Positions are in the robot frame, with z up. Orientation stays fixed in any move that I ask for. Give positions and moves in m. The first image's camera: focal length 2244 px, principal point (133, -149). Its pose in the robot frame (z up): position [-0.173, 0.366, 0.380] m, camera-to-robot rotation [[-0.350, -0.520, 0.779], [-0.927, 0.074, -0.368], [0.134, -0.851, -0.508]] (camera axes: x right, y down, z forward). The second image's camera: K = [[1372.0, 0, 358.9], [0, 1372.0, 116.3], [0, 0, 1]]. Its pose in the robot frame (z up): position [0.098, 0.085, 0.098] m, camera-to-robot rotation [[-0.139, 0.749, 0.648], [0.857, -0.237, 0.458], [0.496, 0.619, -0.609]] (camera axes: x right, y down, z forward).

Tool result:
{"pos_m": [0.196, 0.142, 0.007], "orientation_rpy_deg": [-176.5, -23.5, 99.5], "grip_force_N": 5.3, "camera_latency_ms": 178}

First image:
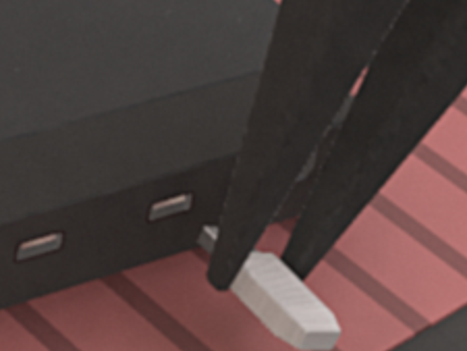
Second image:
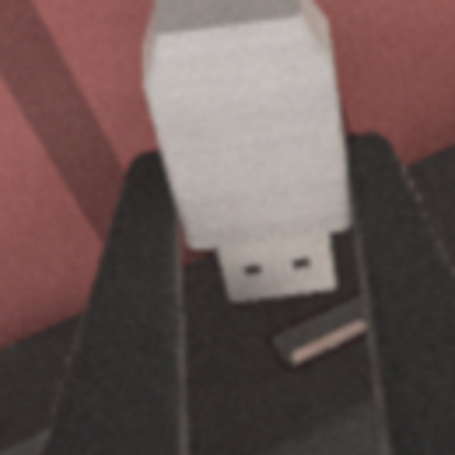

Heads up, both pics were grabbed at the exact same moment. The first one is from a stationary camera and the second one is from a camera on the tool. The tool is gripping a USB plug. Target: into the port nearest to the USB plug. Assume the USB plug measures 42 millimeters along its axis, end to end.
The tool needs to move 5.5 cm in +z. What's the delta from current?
[0.000, 0.000, 0.055]
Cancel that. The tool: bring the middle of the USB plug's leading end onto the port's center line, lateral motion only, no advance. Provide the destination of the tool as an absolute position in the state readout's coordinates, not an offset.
[0.195, 0.147, 0.007]
